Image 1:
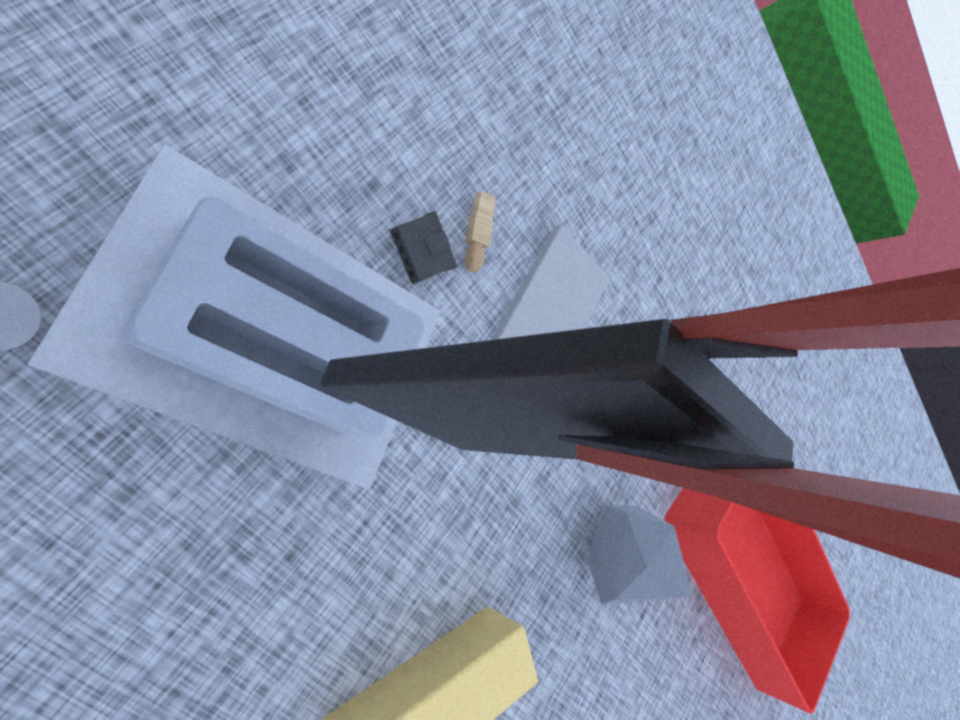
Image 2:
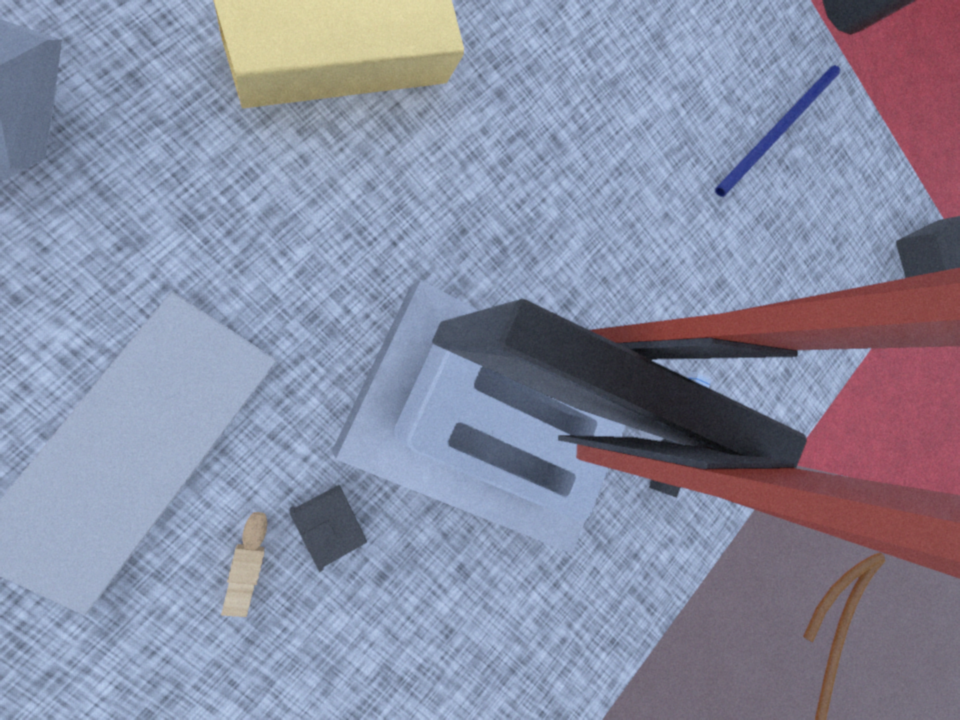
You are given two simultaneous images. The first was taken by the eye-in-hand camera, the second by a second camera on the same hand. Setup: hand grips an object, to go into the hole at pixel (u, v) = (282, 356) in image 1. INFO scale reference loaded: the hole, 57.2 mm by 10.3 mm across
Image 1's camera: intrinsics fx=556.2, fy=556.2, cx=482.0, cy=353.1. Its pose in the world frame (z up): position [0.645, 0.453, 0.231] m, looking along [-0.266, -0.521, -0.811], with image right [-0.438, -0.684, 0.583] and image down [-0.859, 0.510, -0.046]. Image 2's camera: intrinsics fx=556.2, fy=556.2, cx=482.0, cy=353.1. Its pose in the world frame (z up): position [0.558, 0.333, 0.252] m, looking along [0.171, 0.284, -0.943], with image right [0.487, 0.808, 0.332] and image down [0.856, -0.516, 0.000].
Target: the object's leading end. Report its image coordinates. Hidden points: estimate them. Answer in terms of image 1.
(402,408)

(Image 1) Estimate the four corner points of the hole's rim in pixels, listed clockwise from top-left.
(201,299), (364,378), (353,406), (184,330)

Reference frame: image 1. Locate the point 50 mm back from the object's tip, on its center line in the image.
(528,409)

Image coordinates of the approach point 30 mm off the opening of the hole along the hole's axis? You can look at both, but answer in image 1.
(314,352)

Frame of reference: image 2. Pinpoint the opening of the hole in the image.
(538,405)

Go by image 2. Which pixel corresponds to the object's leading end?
(512,366)

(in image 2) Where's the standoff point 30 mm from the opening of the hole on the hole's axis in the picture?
(575,413)

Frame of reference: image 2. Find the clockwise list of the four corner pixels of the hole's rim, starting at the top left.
(483,363), (599,421), (590,444), (472,388)

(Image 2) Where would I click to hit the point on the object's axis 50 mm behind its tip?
(562,375)

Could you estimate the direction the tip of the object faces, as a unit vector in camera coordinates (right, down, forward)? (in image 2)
[-0.19, -0.02, 0.98]

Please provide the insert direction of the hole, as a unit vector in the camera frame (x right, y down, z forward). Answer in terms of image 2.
[-0.33, 0.00, 0.94]

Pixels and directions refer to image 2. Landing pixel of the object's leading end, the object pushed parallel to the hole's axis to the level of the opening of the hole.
(479,364)

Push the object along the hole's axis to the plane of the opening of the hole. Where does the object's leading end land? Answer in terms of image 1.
(357,405)

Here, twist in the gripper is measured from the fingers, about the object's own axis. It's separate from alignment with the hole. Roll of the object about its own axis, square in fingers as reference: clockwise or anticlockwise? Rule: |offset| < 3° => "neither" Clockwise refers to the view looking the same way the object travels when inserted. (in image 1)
clockwise

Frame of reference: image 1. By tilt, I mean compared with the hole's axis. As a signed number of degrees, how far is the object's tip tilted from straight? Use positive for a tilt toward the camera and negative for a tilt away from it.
+8°

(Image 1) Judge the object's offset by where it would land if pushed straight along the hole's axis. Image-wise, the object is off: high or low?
Low

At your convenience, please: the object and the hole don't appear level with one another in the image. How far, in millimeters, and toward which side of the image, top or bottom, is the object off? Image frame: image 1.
Toward the bottom, 16.5 mm

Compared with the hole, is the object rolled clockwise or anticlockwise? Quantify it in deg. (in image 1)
anticlockwise, 1°

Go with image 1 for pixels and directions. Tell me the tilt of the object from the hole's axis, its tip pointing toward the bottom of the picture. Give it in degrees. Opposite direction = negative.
+1

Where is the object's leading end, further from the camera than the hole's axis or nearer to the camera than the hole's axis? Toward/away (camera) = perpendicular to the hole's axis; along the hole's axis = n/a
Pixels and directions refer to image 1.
further

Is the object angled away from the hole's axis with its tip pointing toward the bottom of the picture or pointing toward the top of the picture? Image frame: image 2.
up

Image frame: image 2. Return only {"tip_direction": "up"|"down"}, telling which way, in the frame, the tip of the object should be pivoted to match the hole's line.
{"tip_direction": "down"}

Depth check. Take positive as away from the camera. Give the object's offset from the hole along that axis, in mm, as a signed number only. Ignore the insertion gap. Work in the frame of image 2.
-27.4

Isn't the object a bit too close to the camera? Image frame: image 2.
Yes
